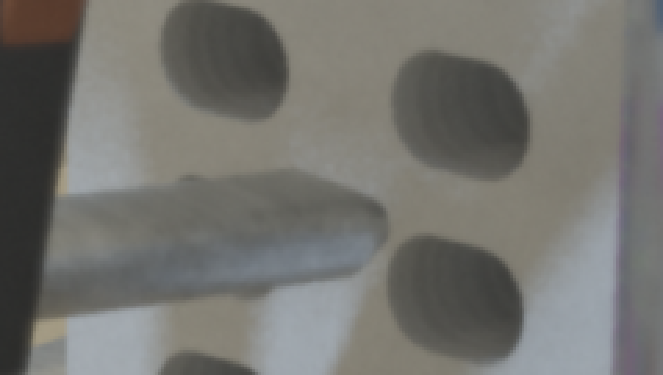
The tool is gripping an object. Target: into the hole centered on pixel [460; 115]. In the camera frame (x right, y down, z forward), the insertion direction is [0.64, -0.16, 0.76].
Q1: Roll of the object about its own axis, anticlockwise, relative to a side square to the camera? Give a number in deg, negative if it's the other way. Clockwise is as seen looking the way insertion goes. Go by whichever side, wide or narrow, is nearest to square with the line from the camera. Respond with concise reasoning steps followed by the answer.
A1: Across its leading end, its midline runs from x=353, y=243 to x=362, y=193
Square to the camera, that would run from x=361, y=244 to x=354, y=191
So it's rolled about 24° clockwise
=> -24
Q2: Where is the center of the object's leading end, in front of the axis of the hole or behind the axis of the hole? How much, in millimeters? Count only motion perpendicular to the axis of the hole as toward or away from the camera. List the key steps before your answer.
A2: Leading end at x=357, y=218, hole at x=460, y=115
Gap along the axis ≈ 11.5 mm
Pushed straight in, it lands at x=464, y=190
Its miss has a component of 13.4 px away from the viewer
Scale that way ≈ 10.22 px/mm
Offset = 13.4 / 10.22 = 1.3 mm
=> behind, 1.3 mm
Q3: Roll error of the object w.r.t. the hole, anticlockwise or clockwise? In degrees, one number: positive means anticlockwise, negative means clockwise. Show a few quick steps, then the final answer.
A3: Across its leading end, its midline runs from x=353, y=243 to x=362, y=193
Matched to the hole, that would run from x=355, y=244 to x=359, y=192
So it's rolled about 8° clockwise
=> -8
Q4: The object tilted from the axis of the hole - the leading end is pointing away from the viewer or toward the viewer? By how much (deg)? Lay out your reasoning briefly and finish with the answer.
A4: Leading end at x=357, y=218
20 mm back along its center line: x=147, y=245
If it were straight, that would be at x=158, y=270
The difference has a component of 5.6 px away from the viewer
At about 10.29 px/mm, that's 5.6 / 10.29 = 0.5 mm
Its rear end leans asin(0.5 / 20) = 1° that way, so its leading end points toward the viewer
=> toward, 1 degree
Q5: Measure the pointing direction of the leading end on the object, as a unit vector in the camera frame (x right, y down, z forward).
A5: [0.67, -0.08, 0.73]
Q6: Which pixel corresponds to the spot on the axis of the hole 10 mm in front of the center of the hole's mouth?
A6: x=366, y=138
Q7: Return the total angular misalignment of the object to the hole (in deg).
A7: 5 degrees
